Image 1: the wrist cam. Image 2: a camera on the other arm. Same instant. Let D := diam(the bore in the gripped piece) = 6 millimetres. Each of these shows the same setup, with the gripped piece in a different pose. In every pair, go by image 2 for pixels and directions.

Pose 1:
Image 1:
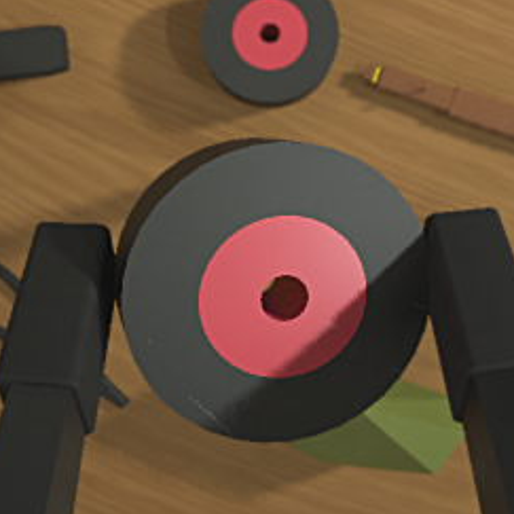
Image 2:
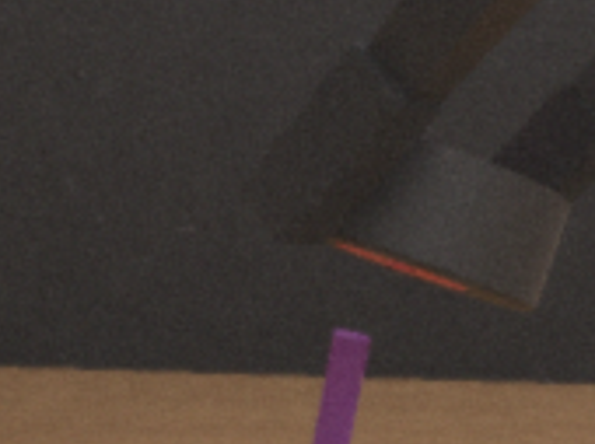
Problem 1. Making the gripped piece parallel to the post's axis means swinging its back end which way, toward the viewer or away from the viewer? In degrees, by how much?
11° toward

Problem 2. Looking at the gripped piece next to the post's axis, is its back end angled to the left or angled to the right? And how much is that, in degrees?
8° right

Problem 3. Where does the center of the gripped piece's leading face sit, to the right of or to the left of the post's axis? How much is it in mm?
5.0 mm right

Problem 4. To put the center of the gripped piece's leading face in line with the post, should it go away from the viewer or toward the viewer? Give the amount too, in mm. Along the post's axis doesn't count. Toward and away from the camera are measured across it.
3.2 mm away

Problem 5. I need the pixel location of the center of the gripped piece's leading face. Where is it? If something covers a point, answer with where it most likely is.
(401, 267)

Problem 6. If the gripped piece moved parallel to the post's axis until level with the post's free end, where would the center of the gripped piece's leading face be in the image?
(385, 347)

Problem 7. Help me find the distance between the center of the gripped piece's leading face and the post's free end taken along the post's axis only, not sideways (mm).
12.2

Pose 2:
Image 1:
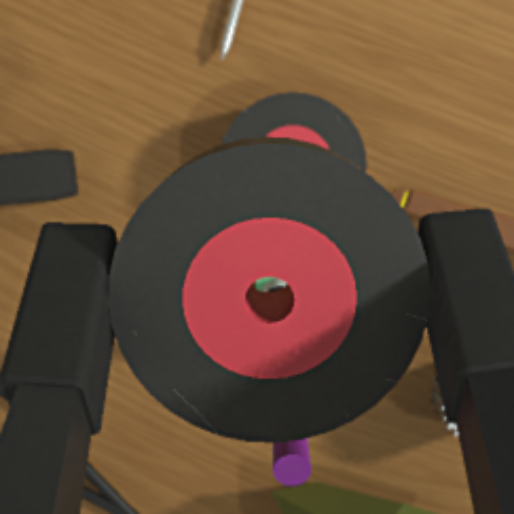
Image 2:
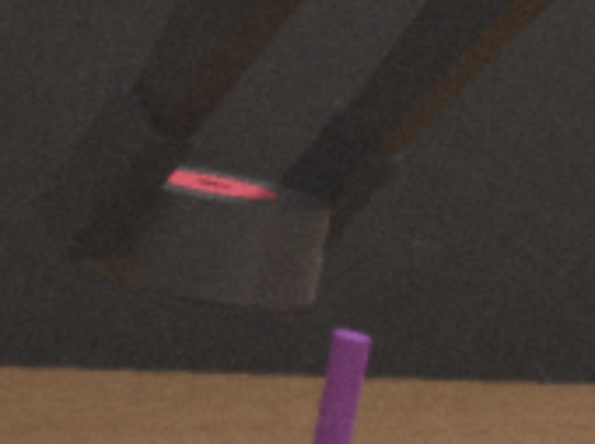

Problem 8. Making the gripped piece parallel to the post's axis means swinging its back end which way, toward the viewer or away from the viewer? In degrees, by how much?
0°

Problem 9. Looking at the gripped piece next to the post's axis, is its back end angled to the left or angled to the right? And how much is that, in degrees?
0°

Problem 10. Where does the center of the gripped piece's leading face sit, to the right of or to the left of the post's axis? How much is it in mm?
25.7 mm left

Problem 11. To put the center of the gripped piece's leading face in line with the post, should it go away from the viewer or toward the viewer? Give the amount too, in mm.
19.1 mm toward

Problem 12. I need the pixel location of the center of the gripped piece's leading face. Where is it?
(195, 279)

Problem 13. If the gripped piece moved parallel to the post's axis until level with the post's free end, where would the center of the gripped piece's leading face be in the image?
(195, 280)

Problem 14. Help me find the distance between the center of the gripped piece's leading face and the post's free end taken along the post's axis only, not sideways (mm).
0.2
